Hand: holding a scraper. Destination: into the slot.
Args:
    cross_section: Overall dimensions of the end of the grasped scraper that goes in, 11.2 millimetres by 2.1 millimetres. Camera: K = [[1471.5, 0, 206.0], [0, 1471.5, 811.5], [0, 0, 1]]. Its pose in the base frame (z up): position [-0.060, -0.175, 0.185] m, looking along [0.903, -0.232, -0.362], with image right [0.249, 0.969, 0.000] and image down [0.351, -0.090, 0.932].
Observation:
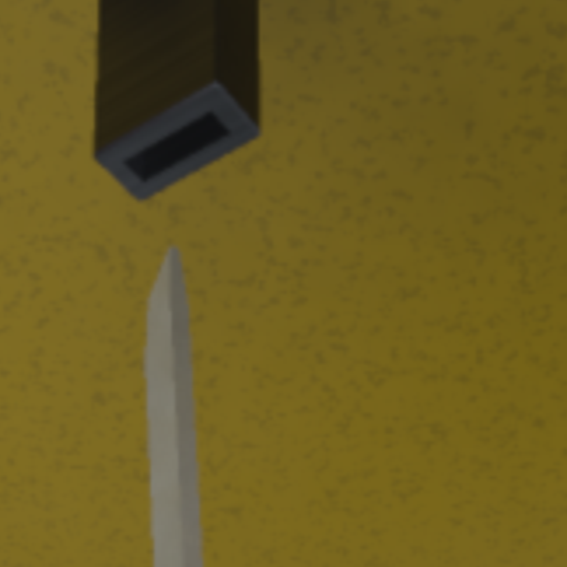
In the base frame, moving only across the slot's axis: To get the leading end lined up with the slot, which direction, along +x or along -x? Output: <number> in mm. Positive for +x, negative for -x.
-0.6
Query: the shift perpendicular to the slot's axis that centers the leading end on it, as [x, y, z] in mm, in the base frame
[-0.6, 1.6, 0.0]
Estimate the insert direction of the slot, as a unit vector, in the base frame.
[0.00, 0.00, -1.00]
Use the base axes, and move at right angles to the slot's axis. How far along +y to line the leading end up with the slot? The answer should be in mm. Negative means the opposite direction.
1.6
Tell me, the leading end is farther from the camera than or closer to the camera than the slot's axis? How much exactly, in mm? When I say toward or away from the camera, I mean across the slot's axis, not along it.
1.1 mm farther
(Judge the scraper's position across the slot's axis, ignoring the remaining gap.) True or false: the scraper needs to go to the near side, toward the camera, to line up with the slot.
True
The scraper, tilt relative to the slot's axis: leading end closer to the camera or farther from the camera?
Closer
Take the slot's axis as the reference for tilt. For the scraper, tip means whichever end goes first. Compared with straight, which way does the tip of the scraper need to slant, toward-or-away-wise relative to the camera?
Away from the camera
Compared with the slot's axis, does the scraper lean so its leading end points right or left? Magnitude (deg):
3° left
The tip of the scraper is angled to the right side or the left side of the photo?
It is angled to the left side.
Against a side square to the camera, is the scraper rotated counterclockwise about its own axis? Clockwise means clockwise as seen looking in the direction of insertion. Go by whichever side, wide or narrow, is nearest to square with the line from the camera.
No
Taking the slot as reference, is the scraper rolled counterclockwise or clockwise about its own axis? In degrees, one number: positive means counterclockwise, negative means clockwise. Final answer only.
38
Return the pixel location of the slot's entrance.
[176, 147]
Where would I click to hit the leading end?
[163, 274]
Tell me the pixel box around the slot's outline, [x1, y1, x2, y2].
[122, 110, 231, 182]
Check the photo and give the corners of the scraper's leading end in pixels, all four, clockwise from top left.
[169, 246], [178, 247], [157, 300], [148, 299]
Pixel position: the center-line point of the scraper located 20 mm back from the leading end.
[170, 425]
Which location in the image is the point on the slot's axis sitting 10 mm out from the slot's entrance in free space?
[175, 213]
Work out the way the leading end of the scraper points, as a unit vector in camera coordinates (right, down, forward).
[-0.05, -0.96, 0.29]
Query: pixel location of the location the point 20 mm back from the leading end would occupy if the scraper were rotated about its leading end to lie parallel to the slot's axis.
[161, 418]
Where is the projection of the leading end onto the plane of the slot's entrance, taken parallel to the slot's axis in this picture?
[164, 154]
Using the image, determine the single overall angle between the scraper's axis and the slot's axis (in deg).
5
